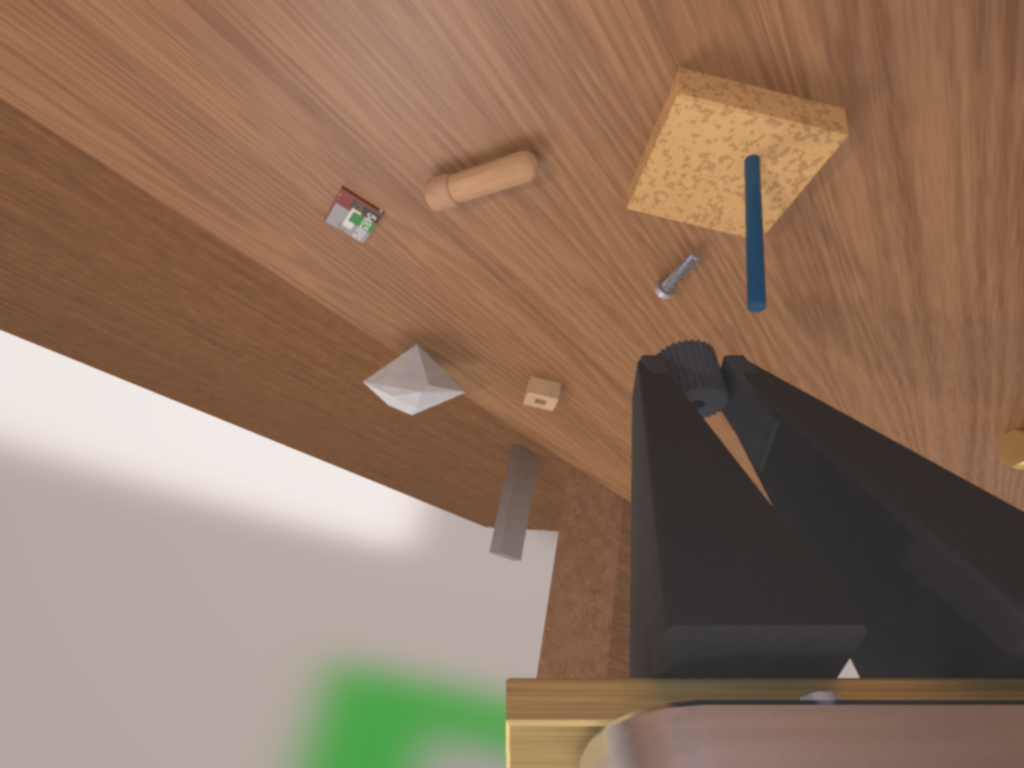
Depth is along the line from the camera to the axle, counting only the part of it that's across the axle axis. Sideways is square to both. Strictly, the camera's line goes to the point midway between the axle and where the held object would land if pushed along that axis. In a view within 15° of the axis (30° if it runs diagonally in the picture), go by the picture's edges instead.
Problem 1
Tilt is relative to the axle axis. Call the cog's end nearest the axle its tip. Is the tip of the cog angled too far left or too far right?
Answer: Too far left

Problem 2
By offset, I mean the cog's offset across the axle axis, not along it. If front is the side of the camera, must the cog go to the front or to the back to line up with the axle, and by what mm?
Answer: To the front, 10 mm.

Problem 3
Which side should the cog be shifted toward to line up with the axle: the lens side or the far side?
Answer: the lens side

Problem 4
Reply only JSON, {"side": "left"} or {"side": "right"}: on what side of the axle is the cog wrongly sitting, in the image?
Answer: {"side": "left"}

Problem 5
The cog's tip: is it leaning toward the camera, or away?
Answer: away

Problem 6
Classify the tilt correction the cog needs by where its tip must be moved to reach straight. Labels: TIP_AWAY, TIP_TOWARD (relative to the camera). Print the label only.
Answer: TIP_TOWARD

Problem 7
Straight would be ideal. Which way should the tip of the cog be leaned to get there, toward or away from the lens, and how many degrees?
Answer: Toward the lens, 5°
